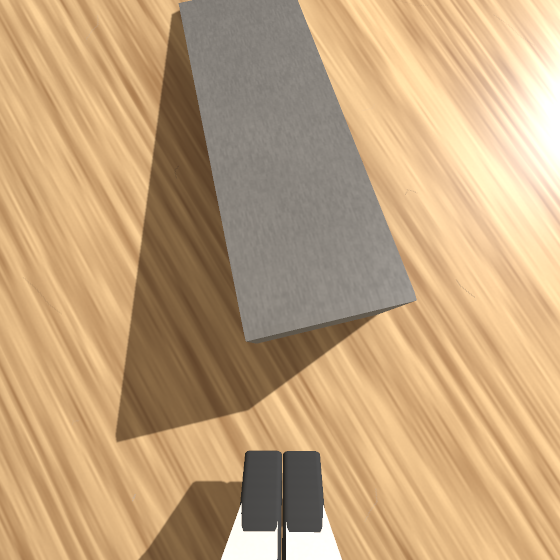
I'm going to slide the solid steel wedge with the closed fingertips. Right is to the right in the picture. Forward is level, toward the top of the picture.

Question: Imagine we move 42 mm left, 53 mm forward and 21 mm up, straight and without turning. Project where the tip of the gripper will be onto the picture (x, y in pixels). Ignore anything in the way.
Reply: (110, 267)

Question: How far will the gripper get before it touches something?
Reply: All the way
